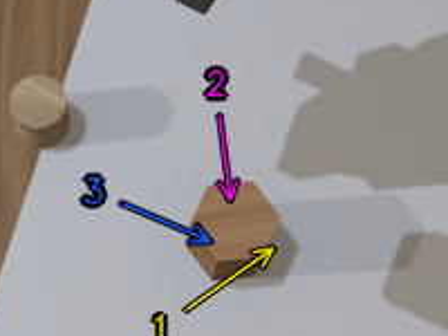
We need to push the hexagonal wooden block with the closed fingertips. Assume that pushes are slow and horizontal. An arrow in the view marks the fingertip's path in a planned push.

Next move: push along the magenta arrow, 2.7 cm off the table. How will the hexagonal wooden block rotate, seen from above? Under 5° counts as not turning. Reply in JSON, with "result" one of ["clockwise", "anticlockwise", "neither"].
{"result": "neither"}
